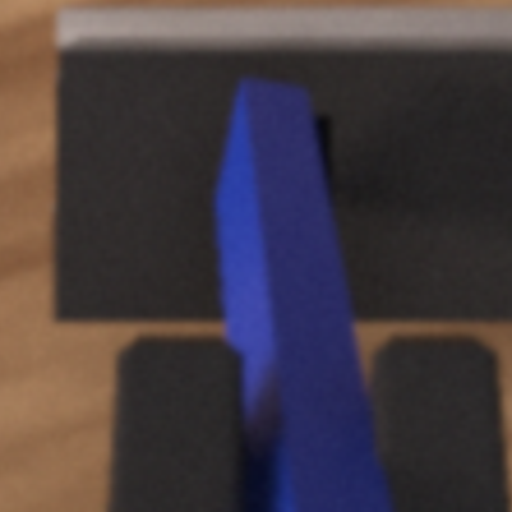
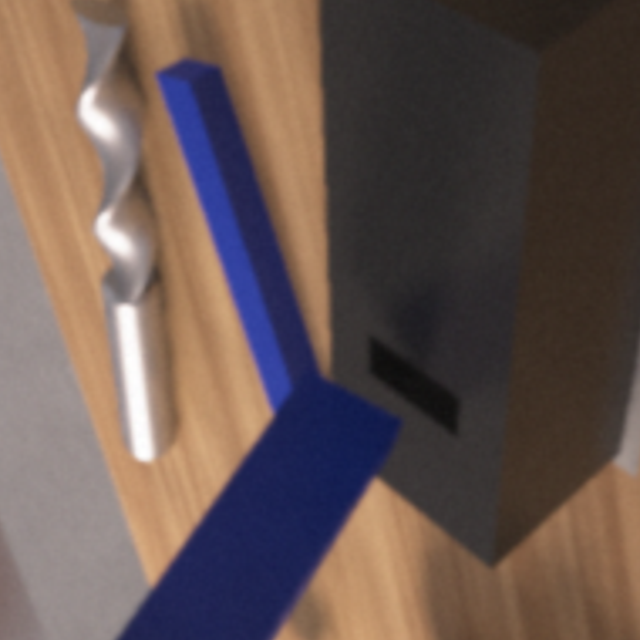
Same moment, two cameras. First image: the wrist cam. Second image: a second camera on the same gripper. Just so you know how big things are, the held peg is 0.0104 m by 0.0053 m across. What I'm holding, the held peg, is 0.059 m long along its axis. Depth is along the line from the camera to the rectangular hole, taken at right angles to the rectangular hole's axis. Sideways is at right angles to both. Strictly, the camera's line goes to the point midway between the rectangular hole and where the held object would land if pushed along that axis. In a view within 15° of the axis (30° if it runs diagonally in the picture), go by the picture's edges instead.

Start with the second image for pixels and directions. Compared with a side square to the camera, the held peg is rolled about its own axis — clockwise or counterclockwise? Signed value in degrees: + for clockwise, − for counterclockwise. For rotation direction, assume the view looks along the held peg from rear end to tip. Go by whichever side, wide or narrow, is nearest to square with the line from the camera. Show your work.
Across its tip, its midline runs from [302, 383] to [397, 436]
Square to the camera, that would run from [304, 379] to [395, 440]
So it's rolled about 9° counterclockwise
=> -9
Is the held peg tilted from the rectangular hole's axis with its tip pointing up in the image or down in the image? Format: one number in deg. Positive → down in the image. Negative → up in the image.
-14
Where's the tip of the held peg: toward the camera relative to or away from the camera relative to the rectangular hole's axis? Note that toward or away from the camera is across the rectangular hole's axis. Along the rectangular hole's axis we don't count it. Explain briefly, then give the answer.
Tip at [349, 409], rectangular hole at [412, 385]
Gap along the axis ≈ 4.8 mm
Pushed straight in, it lands at [383, 382]
Its miss has a component of 20.4 px away from the camera
Scale that way ≈ 4.82 px/mm
Offset = 20.4 / 4.82 = 4.2 mm
=> away
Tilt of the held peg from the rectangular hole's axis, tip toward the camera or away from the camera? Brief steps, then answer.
If it were straight, the held peg would be seen about 64° from end-on
It's seen about 53° from end-on
Its rear end leans 64 - 53 = 11° toward the camera, so its tip points away from the camera
=> away
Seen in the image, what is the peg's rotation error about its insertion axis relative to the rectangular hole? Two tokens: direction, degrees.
clockwise 11
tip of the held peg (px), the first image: [261, 144]
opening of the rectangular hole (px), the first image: [295, 185]
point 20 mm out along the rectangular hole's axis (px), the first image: [298, 219]
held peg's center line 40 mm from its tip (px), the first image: [298, 417]
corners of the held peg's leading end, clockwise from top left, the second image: [306, 367], [403, 420], [391, 451], [297, 399]
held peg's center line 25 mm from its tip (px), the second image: [222, 601]
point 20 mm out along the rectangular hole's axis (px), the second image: [261, 508]
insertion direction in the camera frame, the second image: [0.78, -0.50, 0.38]
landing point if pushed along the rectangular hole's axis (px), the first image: [261, 138]
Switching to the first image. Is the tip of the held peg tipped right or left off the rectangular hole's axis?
left
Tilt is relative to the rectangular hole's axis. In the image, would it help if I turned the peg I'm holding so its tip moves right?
Yes
